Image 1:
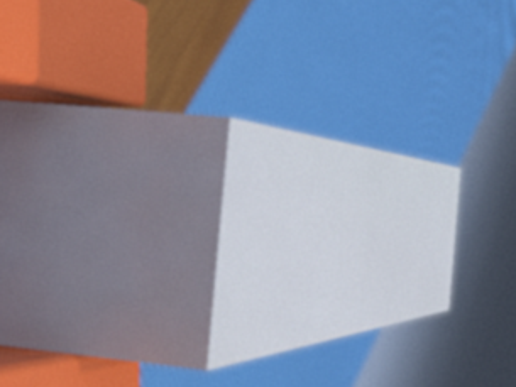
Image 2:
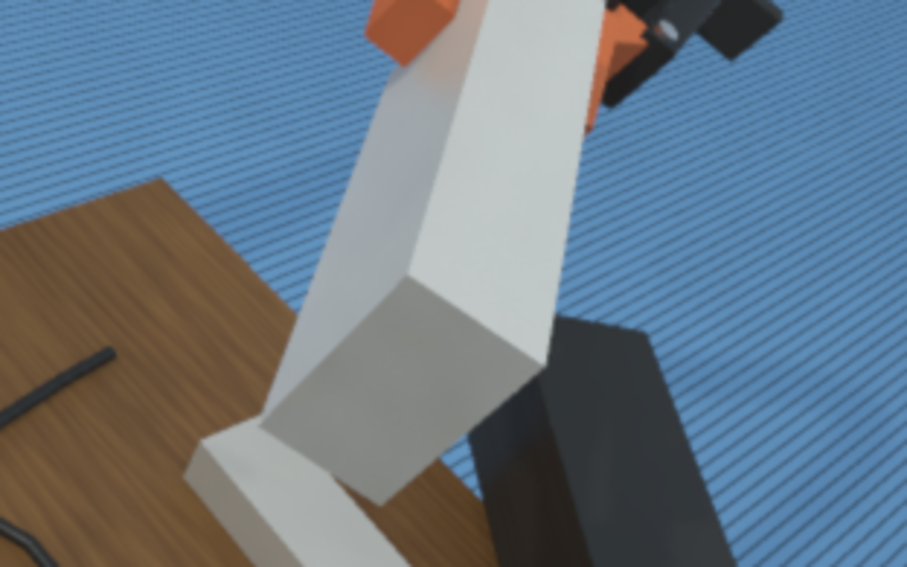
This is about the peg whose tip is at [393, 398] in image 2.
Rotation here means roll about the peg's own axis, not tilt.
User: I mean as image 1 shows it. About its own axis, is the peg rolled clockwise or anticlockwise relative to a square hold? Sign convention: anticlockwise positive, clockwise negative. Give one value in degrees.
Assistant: -4
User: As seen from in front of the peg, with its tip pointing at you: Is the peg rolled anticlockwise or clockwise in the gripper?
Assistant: anticlockwise
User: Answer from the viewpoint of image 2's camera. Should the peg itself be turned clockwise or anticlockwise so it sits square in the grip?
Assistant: clockwise
